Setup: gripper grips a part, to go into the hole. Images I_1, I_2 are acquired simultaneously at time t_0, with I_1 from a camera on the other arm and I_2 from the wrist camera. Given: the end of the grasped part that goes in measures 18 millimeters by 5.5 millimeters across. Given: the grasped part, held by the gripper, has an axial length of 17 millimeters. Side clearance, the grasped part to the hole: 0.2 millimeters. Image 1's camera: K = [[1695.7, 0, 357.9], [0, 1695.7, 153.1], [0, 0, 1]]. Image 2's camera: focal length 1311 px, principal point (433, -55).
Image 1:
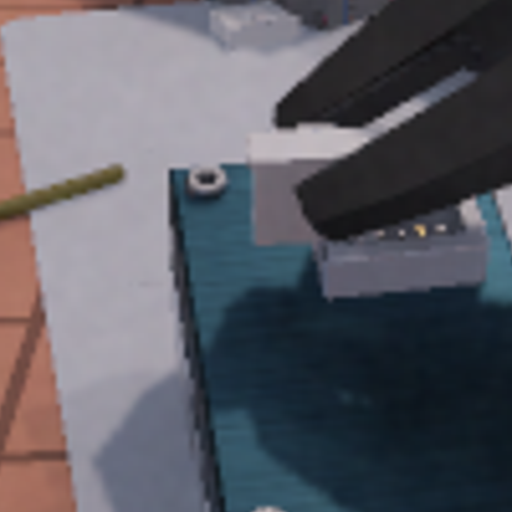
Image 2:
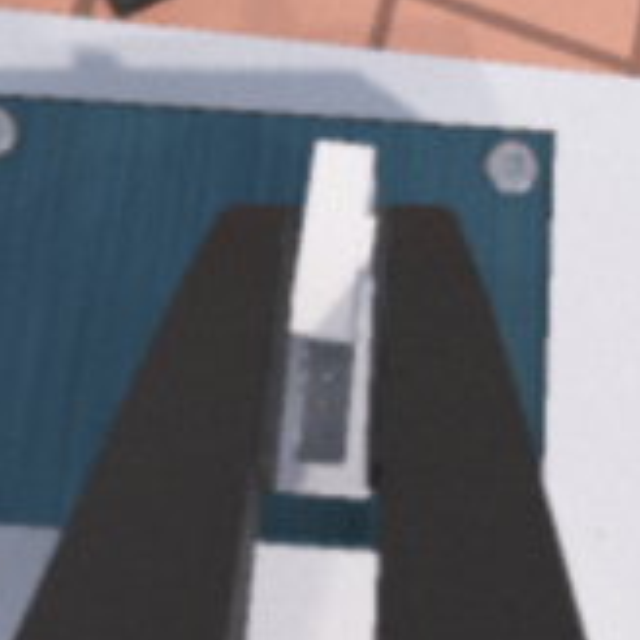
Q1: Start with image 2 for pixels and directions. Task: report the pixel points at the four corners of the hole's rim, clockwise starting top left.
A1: (308, 289), (360, 293), (345, 466), (291, 462)
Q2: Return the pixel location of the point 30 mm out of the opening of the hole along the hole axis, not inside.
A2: (301, 354)
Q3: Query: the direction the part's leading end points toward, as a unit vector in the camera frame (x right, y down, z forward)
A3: [0.00, 0.37, 0.93]
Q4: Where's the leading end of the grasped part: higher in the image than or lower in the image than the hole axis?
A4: higher
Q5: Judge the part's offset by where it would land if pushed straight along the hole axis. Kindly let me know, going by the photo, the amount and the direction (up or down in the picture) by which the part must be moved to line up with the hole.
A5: Down, 13 mm
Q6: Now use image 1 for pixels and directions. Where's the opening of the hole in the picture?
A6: (401, 224)
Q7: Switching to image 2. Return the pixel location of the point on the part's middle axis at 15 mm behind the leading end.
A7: (332, 239)
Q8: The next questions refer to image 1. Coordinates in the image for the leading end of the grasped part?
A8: (315, 229)
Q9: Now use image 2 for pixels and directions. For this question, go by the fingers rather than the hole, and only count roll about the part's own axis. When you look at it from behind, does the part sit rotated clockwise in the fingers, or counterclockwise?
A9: clockwise
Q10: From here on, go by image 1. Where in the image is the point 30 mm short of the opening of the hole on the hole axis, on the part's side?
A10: (415, 66)
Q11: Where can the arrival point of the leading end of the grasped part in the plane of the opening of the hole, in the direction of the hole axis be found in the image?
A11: (315, 230)
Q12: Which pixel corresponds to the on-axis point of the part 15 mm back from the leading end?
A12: (318, 153)
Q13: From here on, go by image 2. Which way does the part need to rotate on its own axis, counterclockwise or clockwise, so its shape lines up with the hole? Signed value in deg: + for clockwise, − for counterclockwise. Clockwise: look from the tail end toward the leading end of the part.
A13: -3
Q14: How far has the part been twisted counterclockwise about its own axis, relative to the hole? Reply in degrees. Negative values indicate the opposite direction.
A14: -3
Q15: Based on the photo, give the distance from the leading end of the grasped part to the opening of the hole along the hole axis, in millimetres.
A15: 0 mm
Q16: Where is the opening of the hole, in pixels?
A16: (326, 376)
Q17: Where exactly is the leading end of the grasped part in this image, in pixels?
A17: (342, 260)
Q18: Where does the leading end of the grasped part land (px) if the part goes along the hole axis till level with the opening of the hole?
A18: (342, 260)
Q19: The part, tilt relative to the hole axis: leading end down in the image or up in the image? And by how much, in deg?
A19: 0°
